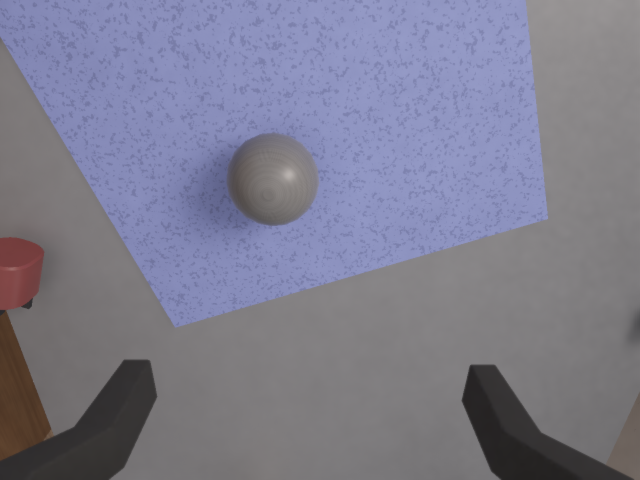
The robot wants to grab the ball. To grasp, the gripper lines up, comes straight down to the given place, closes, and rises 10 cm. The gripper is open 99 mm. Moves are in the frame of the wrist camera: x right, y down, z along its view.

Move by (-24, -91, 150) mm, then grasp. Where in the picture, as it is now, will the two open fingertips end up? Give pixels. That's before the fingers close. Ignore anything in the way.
(208, 172) and (352, 175)

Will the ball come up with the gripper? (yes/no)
yes

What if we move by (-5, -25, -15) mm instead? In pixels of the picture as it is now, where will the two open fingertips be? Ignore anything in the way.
(115, 308) and (468, 314)

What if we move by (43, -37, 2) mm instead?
(290, 262) and (595, 268)

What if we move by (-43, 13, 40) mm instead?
(89, 378) and (327, 381)

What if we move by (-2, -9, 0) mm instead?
(146, 351) and (458, 356)
